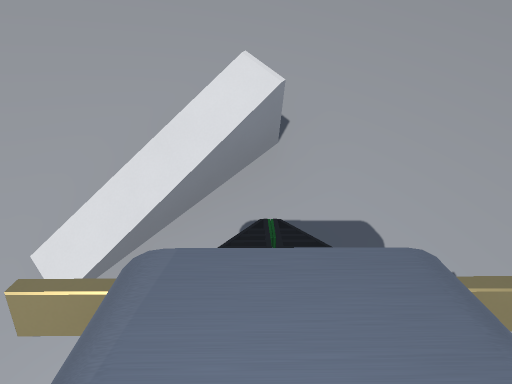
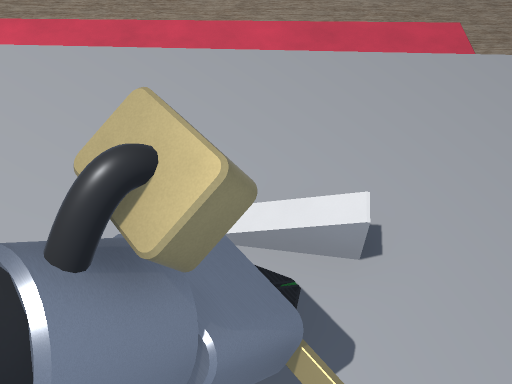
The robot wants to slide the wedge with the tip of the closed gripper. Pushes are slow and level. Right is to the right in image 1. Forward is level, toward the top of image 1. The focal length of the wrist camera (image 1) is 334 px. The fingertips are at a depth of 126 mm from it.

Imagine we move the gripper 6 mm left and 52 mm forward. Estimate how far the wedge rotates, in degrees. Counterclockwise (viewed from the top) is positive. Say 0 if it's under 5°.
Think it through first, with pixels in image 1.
The push goes from [270, 224] to [254, 119].
In image 1, it goes mostly up.
The center of mass is at [194, 156].
The push's line passes right of the center of mass.
Pushing up, right of the center of mass, turns it counterclockwise.
Answer: 12

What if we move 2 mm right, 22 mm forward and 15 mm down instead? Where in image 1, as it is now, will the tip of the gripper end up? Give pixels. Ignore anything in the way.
[272, 192]
